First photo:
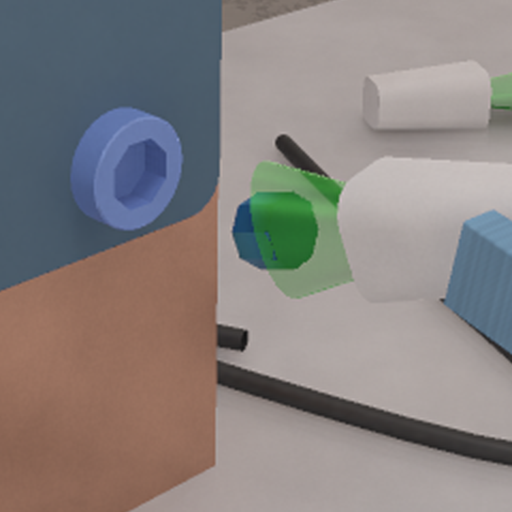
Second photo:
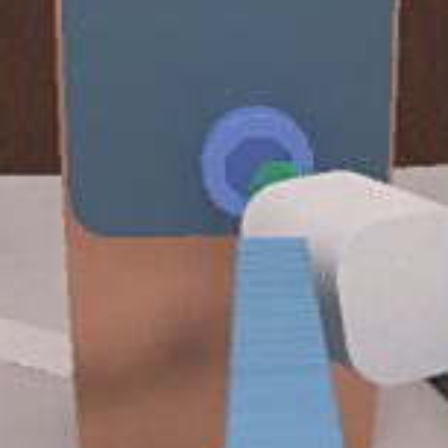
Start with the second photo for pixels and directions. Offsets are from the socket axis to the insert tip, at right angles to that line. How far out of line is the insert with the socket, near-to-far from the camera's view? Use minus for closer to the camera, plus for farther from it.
+1.6 mm
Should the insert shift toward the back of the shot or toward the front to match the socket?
Toward the front
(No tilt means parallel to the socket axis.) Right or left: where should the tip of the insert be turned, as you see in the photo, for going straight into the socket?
right
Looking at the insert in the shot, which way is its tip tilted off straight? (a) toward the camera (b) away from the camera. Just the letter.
b
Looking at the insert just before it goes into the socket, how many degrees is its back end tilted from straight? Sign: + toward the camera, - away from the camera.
+15°
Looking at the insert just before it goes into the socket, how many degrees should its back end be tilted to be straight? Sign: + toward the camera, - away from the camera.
-15°
